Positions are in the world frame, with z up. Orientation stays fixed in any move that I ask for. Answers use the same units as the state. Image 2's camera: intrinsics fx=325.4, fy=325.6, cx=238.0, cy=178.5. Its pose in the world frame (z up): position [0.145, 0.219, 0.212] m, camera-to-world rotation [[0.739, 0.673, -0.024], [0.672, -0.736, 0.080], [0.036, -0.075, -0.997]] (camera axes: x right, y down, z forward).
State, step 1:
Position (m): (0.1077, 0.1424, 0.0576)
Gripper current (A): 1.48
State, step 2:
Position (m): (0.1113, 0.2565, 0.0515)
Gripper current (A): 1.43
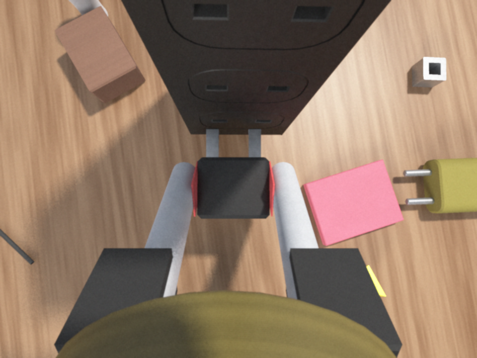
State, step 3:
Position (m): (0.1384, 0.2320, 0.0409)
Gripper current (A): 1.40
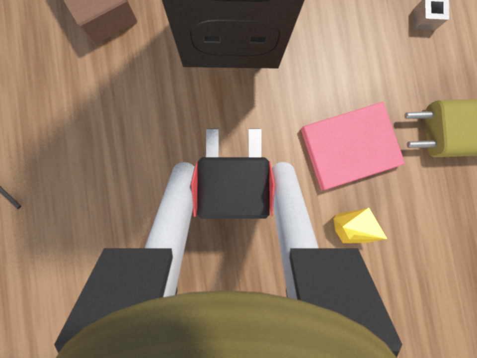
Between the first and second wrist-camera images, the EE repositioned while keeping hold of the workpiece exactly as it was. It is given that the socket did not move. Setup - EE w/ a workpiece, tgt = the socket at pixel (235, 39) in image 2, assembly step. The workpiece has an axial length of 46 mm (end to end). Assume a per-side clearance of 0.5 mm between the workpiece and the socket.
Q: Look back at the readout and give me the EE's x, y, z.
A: (0.1384, 0.2320, 0.0409)
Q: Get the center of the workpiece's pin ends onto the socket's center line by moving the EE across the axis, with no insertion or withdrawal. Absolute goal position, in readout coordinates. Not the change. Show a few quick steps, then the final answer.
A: Now at (0.1384, 0.2320, 0.0409)
Move by (0.0001, 0.0001, 0.0192)
x: 0.1384 + 0.0001 = 0.1385
y: 0.2320 + 0.0001 = 0.2321
z: 0.0409 + 0.0192 = 0.0601
Final answer: (0.1385, 0.2321, 0.0601)
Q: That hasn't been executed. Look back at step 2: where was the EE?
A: (0.1113, 0.2565, 0.0515)
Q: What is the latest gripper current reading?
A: 1.40 A
